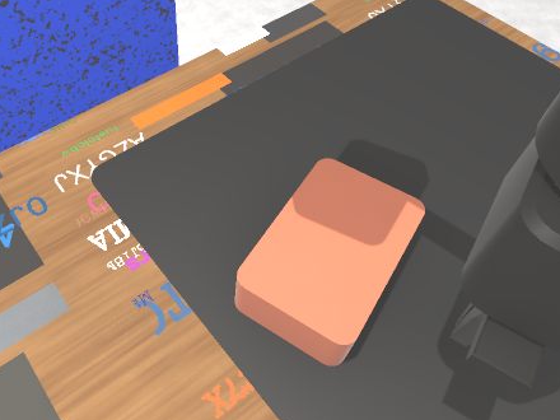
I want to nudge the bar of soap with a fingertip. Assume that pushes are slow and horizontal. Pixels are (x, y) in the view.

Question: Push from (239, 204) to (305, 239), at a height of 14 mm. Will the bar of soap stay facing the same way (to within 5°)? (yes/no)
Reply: yes
